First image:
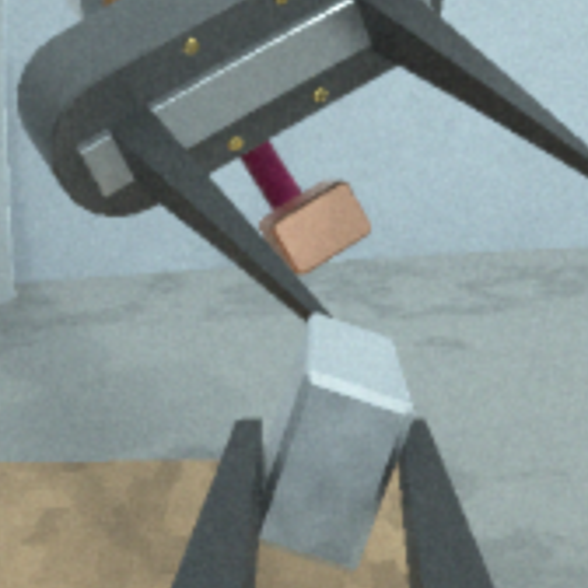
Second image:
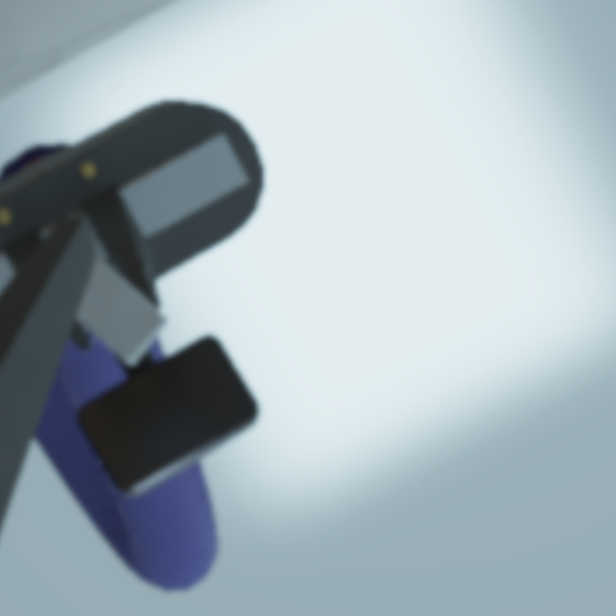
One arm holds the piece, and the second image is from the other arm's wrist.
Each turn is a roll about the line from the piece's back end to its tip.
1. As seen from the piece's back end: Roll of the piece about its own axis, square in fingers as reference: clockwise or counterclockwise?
Clockwise

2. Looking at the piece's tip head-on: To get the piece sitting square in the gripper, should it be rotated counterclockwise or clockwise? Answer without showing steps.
Clockwise

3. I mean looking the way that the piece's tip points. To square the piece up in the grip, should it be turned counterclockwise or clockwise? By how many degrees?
Counterclockwise, 20 degrees
